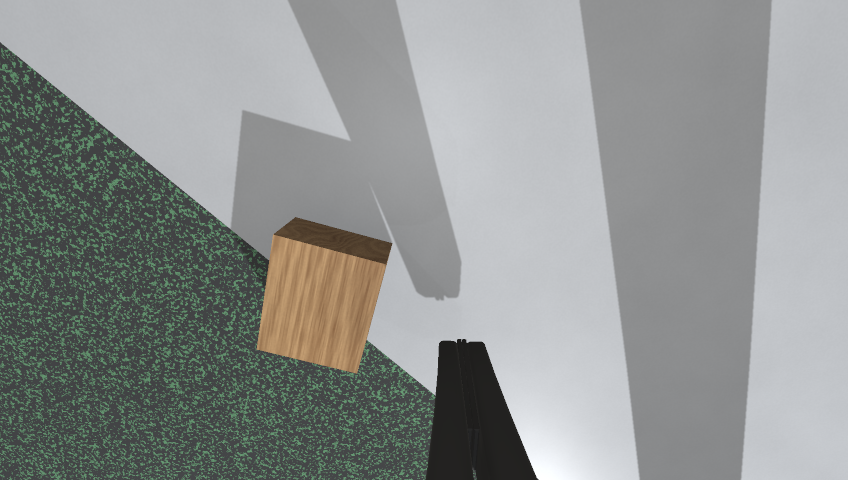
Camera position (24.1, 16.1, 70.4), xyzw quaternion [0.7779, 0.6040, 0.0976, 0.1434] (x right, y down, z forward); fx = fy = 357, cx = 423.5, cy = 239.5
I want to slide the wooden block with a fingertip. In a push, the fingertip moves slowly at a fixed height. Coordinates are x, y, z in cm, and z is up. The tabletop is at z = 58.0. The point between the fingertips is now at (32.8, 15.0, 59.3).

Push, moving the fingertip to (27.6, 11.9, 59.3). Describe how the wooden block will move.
It slides, and turns counterclockwise by about 40° (seen from above).

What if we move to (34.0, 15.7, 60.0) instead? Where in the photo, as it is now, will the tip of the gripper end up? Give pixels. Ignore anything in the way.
(488, 391)
